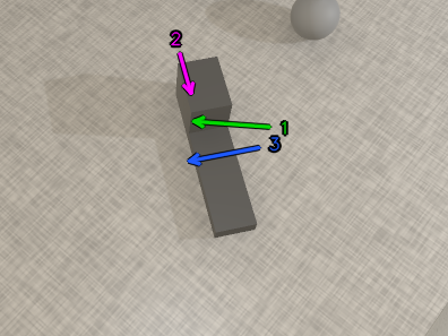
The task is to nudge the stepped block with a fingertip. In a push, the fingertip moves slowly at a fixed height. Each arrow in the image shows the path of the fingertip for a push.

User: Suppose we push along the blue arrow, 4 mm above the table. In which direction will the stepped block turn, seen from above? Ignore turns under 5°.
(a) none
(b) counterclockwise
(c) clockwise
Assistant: c

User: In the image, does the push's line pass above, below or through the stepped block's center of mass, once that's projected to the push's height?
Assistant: Below it

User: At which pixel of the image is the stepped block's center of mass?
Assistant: (208, 126)

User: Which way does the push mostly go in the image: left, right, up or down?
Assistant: left

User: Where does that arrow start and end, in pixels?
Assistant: From (258, 147) to (189, 161)
